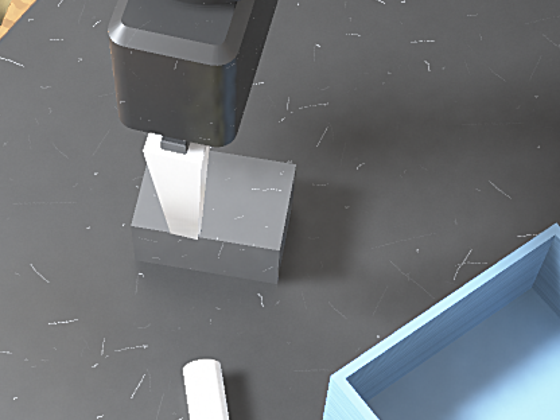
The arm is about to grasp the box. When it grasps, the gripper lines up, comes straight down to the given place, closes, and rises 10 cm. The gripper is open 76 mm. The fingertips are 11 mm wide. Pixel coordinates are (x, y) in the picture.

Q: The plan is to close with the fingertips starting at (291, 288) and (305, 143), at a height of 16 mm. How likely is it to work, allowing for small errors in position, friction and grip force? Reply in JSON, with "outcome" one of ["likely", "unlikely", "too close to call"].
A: {"outcome": "too close to call"}
